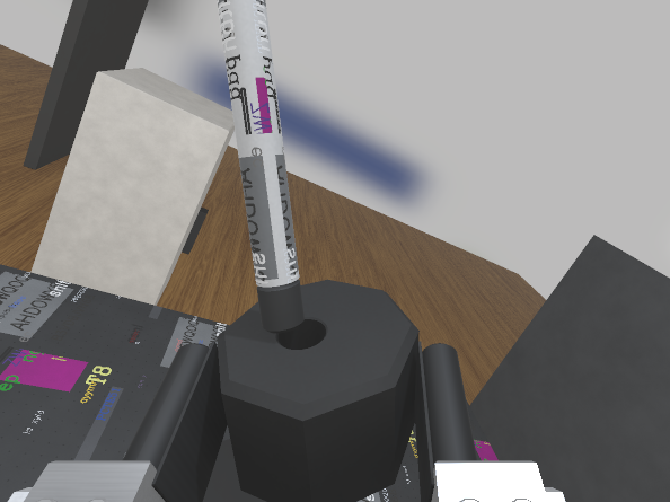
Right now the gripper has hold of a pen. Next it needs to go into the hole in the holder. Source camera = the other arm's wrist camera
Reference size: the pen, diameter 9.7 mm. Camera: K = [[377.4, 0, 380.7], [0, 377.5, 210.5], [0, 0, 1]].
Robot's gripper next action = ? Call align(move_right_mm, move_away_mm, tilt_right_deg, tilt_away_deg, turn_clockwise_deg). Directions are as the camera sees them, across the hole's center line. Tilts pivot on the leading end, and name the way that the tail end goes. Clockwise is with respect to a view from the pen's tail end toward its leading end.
align(3.9, -2.2, 1, -14, 0)
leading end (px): (284, 325)
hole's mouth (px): (302, 332)
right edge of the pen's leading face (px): (300, 322)
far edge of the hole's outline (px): (300, 318)
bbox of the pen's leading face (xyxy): [267, 319, 300, 333]
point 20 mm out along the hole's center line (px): (294, 255)
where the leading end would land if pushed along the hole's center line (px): (284, 329)
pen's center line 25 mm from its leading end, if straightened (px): (272, 227)
